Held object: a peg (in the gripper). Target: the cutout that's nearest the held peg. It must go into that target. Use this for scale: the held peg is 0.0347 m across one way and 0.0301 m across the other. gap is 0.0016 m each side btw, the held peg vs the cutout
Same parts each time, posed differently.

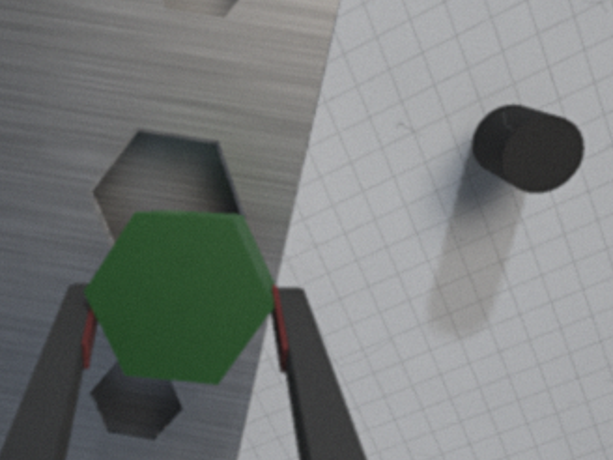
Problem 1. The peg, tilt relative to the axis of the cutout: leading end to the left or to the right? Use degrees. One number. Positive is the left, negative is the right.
-3.5

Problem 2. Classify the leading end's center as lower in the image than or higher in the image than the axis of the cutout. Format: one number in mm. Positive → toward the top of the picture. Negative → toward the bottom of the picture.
-13.4

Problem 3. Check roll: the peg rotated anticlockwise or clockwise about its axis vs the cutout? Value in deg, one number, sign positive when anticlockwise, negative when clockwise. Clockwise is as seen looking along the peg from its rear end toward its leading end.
6.1

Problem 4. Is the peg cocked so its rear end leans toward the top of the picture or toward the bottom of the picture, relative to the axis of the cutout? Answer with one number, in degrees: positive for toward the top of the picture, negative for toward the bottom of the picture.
12.4

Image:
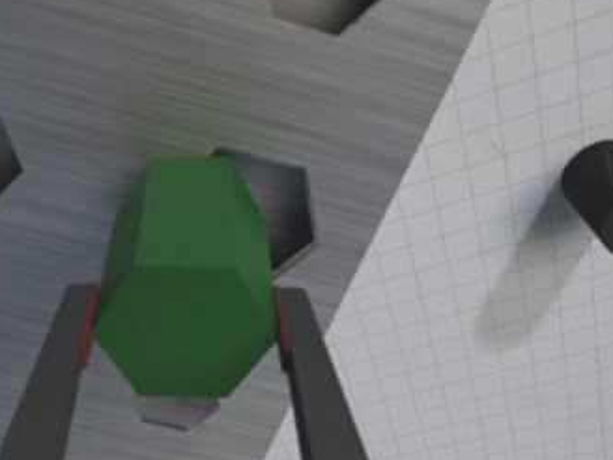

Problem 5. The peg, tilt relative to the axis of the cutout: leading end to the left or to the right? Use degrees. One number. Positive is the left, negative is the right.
0.0

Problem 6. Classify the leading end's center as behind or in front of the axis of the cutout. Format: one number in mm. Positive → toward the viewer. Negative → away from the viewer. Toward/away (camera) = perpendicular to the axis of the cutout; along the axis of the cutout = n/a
2.2

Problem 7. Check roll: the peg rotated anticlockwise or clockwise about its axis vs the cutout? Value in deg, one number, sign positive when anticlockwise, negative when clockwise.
14.6

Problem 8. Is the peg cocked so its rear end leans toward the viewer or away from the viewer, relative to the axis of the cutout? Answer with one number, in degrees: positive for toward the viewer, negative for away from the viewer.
0.0

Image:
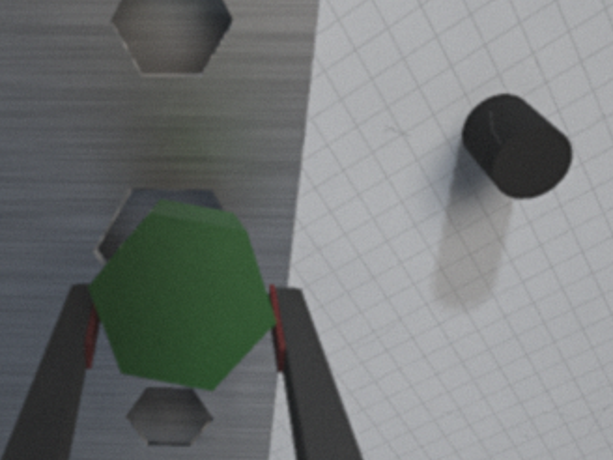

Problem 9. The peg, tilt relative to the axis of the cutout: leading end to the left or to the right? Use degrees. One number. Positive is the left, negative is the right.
-0.8

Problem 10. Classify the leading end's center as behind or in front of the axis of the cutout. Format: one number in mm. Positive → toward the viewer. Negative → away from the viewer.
4.7

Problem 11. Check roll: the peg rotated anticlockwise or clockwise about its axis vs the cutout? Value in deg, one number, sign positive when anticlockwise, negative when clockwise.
-9.9

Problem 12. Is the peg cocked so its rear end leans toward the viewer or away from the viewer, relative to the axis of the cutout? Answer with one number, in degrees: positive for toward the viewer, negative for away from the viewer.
20.8

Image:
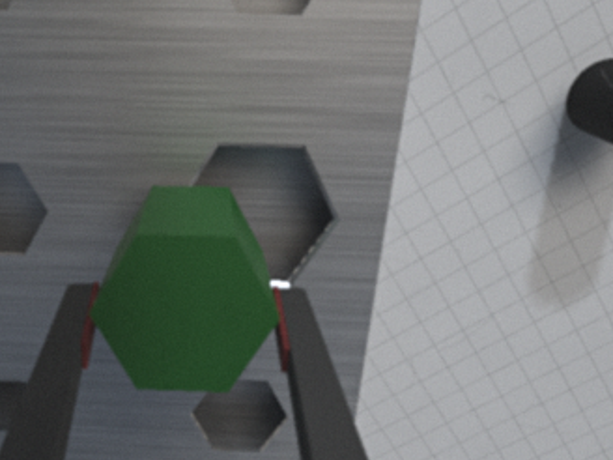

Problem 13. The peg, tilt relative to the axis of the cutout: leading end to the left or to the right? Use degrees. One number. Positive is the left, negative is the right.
0.4

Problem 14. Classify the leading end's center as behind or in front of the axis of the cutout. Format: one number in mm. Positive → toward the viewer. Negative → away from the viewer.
-4.4

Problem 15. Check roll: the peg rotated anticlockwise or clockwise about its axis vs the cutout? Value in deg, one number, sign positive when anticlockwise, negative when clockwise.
0.6

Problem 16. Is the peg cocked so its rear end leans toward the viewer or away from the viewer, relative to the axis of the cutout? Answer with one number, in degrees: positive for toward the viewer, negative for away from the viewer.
4.0

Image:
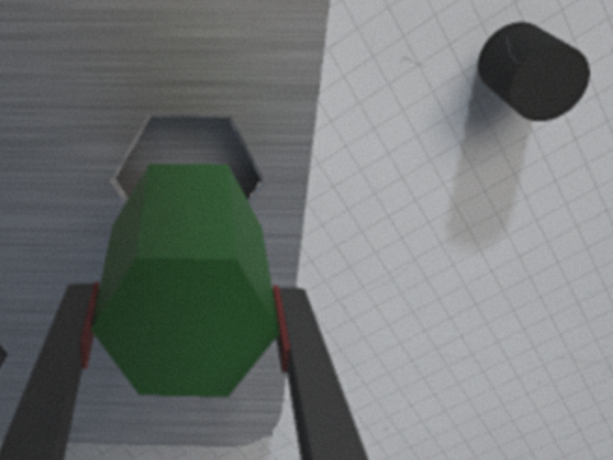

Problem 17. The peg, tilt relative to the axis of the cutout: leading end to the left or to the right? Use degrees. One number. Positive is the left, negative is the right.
0.0

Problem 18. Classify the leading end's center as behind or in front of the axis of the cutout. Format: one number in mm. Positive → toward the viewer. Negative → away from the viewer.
0.0

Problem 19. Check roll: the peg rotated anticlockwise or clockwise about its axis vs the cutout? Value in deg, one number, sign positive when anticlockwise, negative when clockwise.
0.0

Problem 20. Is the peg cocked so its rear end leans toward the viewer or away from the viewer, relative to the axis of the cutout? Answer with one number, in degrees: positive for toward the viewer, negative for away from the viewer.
0.0
